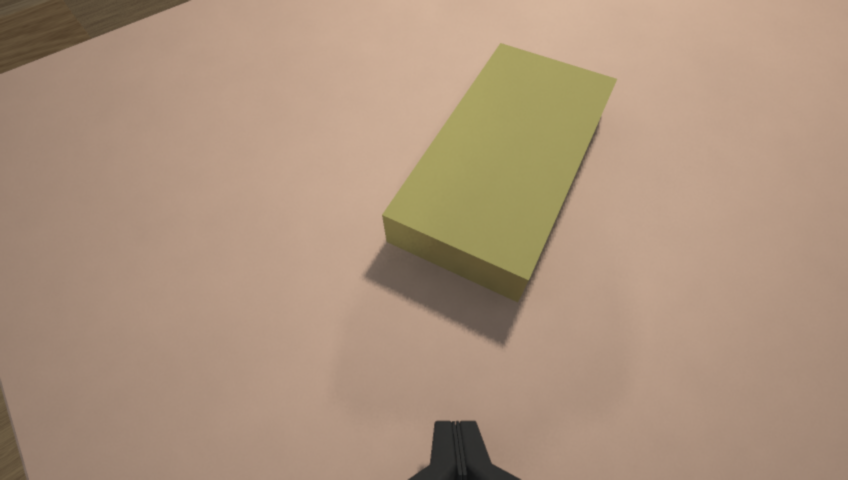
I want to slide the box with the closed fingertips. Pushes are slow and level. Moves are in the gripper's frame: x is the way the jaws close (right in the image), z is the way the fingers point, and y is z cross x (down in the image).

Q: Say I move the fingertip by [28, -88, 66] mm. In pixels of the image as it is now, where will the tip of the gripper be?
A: [502, 195]

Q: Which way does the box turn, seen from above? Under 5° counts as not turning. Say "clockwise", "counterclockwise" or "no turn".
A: no turn
